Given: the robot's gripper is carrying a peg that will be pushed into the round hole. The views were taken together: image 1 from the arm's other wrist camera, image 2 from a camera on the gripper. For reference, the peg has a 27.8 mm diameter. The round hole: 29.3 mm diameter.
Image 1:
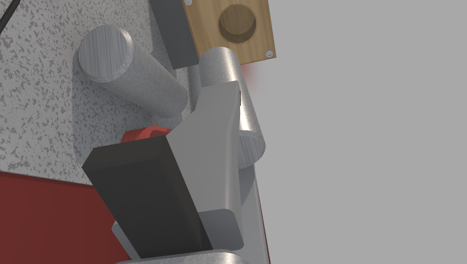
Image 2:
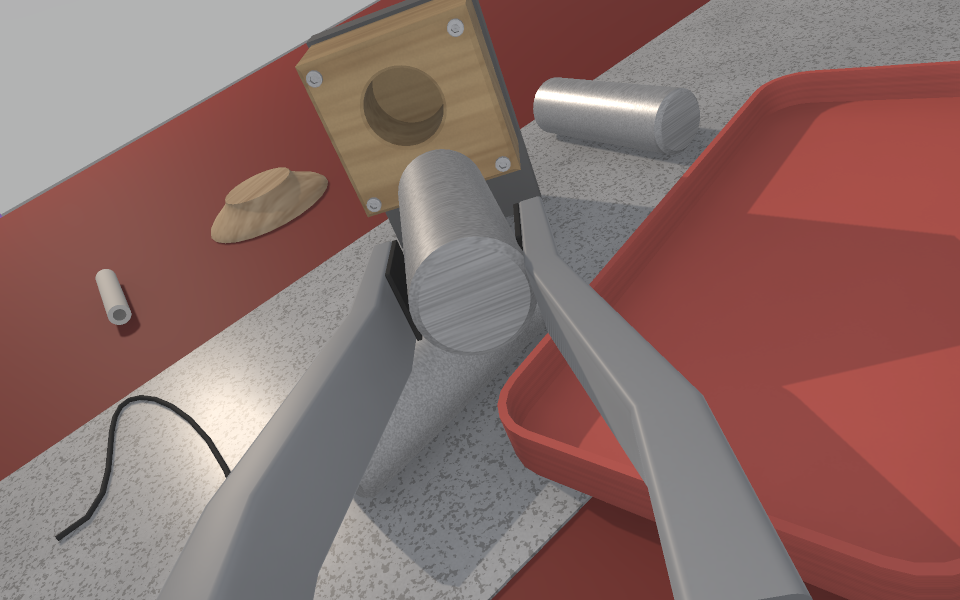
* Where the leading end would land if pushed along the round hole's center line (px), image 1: (220, 43)
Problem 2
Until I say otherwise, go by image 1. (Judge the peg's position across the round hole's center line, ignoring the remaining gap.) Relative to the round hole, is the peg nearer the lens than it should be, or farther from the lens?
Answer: Farther
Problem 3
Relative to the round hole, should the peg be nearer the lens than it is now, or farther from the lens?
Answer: Nearer
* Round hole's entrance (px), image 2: (403, 109)
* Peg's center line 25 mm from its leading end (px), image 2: (448, 214)
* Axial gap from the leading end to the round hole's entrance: 0.0431 m
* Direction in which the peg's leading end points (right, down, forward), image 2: [-0.12, -0.41, 0.91]
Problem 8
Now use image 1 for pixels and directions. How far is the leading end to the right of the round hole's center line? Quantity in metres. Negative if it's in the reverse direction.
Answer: -0.0124
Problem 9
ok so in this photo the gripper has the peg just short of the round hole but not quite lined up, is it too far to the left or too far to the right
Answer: too far to the left
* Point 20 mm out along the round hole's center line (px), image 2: (397, 129)
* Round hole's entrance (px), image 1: (237, 25)
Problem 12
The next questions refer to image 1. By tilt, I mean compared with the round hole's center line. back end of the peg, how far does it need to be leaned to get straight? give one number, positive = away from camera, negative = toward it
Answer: -9°
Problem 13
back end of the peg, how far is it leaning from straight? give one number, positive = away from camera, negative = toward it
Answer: +9°
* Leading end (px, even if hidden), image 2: (441, 190)
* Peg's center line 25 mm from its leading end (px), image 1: (223, 84)
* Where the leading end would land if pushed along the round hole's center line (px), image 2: (447, 139)
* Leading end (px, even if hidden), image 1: (218, 63)
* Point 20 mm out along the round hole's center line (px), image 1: (237, 32)
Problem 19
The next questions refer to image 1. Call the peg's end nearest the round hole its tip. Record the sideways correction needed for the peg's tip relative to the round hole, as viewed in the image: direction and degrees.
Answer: Right, 10°
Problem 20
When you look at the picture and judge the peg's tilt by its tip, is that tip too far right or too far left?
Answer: The tip is too far left.
